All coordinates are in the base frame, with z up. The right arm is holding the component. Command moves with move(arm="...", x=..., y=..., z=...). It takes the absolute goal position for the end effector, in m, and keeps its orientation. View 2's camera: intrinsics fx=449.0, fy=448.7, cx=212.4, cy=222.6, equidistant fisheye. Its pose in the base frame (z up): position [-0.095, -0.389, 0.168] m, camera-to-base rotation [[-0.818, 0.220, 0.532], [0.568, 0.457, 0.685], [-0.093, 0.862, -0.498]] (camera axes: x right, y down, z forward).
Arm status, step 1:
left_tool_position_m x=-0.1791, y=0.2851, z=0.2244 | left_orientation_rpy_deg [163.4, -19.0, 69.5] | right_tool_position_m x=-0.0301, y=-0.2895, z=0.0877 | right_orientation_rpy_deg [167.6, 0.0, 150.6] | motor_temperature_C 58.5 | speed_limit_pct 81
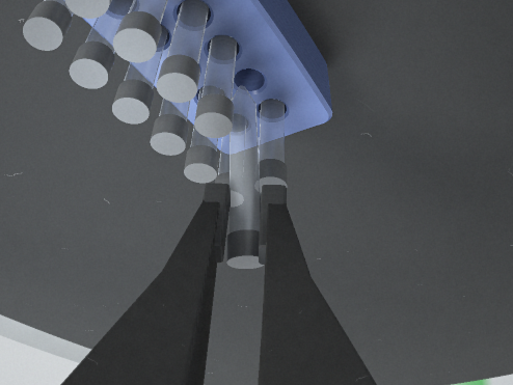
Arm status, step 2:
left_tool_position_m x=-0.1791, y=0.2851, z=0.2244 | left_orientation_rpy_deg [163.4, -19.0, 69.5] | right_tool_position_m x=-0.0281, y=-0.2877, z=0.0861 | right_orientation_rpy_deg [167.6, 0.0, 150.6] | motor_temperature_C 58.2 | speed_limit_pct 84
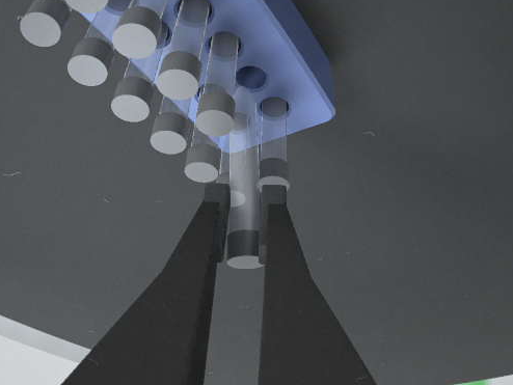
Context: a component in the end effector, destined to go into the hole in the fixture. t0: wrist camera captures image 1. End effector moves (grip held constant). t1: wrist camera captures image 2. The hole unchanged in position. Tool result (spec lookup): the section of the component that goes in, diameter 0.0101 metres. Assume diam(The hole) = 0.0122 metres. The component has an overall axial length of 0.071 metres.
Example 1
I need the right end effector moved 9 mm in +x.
move(arm="right", x=-0.0191, y=-0.2877, z=0.0861)
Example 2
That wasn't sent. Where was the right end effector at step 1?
x=-0.0301, y=-0.2895, z=0.0877
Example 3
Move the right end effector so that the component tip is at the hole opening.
move(arm="right", x=-0.0309, y=-0.2860, z=0.0812)
